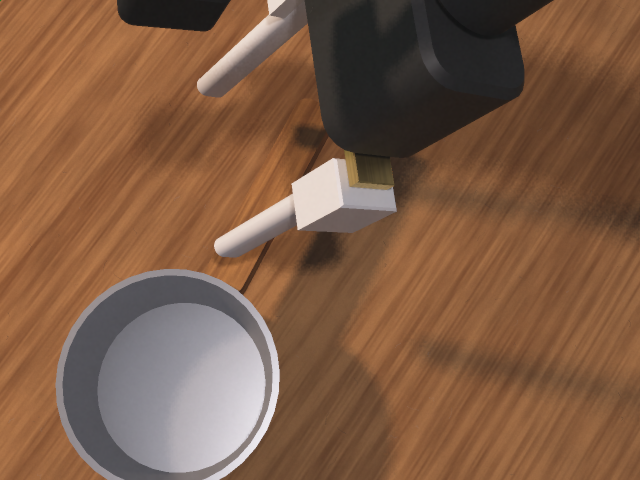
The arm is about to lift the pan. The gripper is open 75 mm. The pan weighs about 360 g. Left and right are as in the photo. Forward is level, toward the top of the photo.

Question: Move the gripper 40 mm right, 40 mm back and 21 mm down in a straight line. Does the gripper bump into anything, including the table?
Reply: No
